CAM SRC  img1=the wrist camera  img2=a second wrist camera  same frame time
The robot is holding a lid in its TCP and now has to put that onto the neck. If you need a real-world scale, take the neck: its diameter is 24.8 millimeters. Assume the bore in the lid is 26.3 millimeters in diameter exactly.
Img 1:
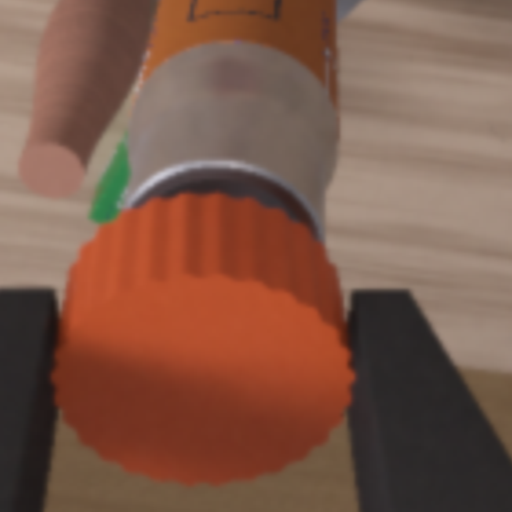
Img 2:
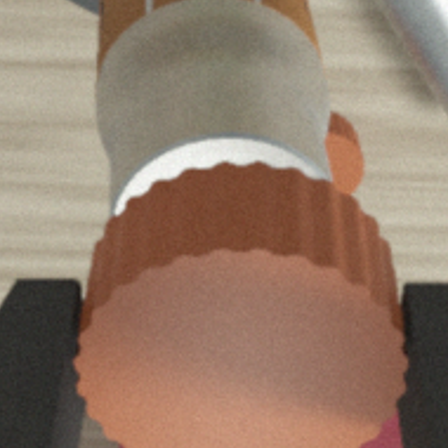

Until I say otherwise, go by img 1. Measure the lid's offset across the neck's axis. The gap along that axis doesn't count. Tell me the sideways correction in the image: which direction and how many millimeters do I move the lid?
Right, 1 mm

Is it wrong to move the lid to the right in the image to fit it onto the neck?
No

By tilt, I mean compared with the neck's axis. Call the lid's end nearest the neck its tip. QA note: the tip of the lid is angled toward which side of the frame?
Left
